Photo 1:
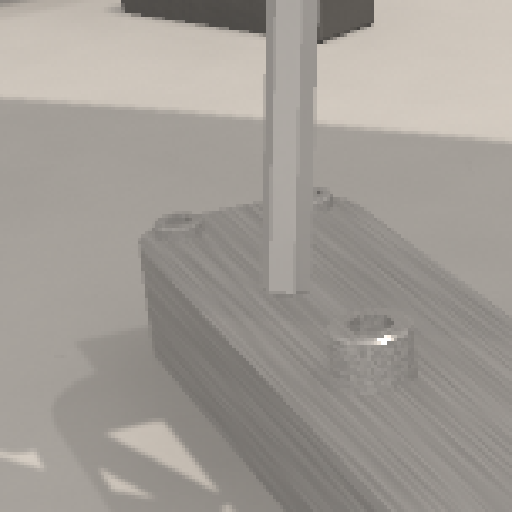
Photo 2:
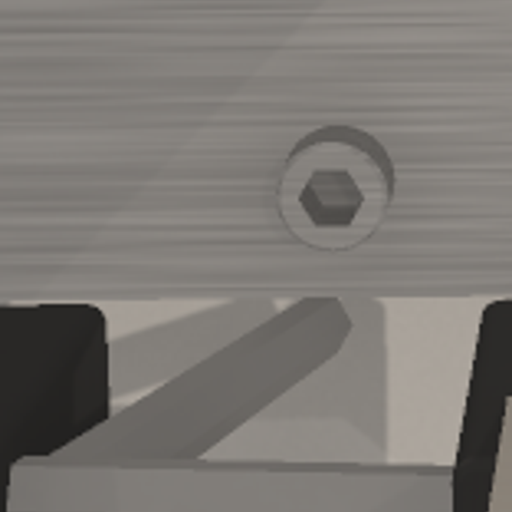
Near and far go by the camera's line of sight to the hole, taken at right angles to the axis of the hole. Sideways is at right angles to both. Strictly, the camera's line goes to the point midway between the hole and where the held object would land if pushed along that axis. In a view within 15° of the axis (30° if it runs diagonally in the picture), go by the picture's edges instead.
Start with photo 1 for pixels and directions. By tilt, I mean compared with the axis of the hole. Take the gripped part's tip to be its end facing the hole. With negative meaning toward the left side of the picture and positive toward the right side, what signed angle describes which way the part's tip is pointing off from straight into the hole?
-6.4°
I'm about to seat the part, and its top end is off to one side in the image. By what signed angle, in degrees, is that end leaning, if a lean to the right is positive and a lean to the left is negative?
6.4°
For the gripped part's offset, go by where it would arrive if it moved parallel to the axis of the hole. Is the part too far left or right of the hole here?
left
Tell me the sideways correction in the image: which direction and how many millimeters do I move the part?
Right, 8.0 mm
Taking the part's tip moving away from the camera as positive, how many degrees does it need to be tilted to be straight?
9.2°
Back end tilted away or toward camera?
away
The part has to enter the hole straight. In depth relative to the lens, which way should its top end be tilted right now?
Toward the lens
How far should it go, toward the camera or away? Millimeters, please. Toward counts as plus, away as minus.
-2.5 mm
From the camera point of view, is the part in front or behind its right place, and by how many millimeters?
In front, 2.5 mm
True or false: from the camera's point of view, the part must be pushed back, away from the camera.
True
